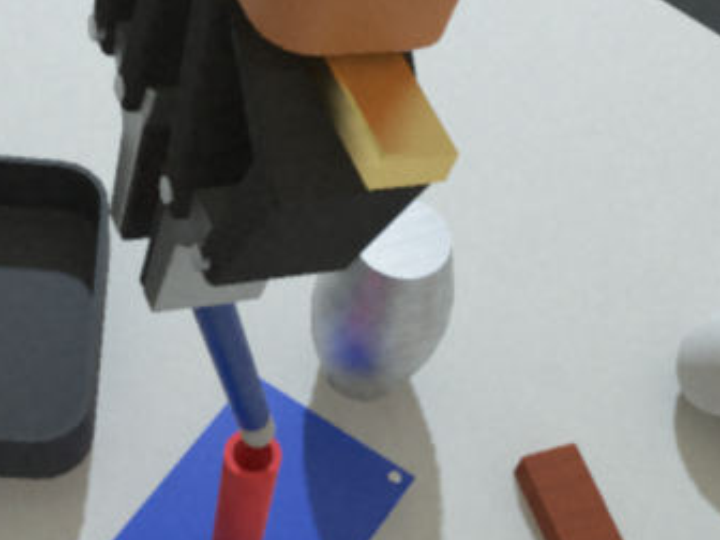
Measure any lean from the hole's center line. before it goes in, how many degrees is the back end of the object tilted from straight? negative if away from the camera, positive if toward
+10.1°
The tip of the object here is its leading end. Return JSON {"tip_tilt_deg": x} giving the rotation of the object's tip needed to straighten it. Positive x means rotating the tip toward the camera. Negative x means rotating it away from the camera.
{"tip_tilt_deg": 10.1}
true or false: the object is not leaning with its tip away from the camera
false
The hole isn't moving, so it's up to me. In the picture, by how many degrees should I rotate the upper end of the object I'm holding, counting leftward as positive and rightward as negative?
-11.8°
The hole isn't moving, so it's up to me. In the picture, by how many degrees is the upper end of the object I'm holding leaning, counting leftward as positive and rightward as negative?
11.8°
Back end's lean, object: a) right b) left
b
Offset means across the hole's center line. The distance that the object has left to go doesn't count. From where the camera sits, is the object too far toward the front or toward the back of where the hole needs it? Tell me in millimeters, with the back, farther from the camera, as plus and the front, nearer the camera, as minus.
+3.9 mm
